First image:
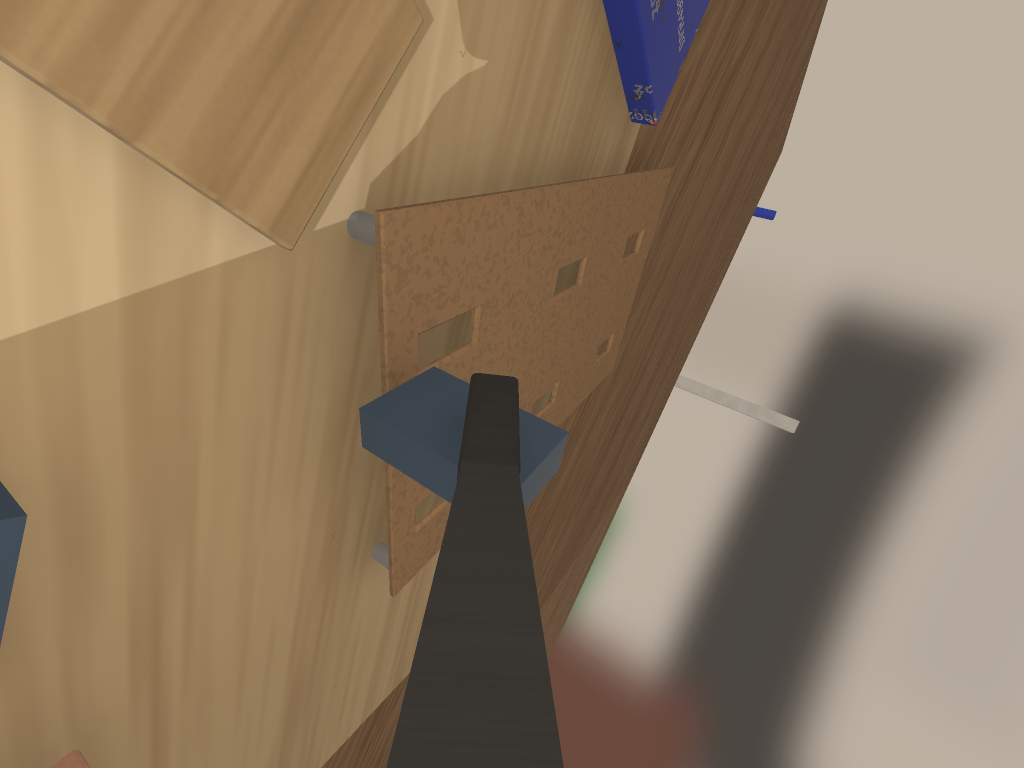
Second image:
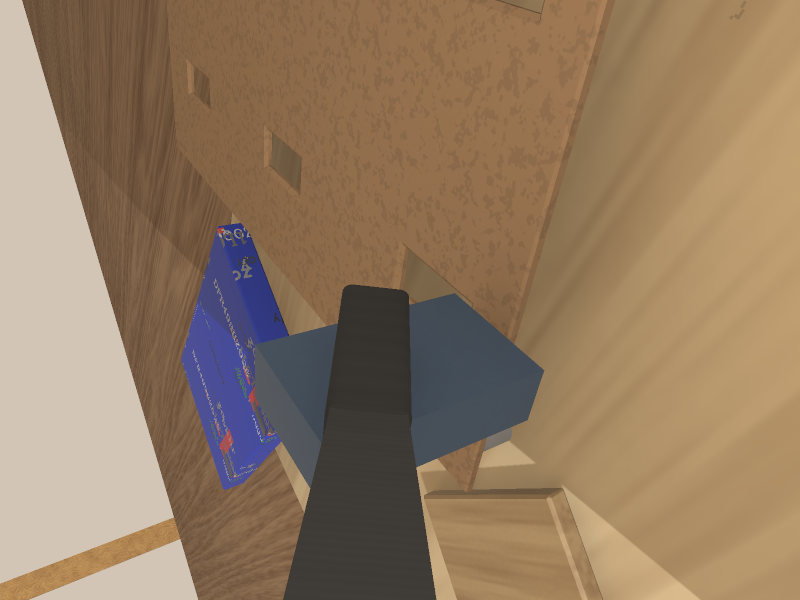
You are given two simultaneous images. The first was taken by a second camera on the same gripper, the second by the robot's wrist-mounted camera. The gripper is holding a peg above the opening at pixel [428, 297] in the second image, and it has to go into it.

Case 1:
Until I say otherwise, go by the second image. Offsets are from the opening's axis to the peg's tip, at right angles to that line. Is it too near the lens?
Yes

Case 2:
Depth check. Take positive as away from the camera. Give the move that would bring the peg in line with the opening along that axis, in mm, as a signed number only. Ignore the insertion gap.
+17.4

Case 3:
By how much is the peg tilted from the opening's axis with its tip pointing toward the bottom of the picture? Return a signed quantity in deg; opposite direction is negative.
0.0
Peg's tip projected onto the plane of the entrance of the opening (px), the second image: (513, 345)
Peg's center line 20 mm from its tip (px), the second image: (364, 395)
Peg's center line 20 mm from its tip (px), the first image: (486, 452)
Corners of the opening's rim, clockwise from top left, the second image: (401, 247), (468, 305), (458, 350), (395, 290)
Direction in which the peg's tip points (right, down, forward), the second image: [0.83, -0.21, 0.51]
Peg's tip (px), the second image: (489, 353)

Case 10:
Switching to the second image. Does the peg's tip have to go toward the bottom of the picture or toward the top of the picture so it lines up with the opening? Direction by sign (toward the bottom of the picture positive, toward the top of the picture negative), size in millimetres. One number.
-10.7

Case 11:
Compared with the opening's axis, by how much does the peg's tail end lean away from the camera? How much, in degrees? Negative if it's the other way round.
0.0
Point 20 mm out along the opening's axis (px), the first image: (527, 375)
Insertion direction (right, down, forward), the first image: [-0.83, -0.39, 0.39]
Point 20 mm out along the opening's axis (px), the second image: (321, 324)
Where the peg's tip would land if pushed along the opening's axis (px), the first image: (382, 394)
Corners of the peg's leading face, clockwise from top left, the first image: (359, 408), (433, 366), (432, 401), (362, 446)
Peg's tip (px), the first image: (399, 404)
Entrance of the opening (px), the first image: (450, 340)
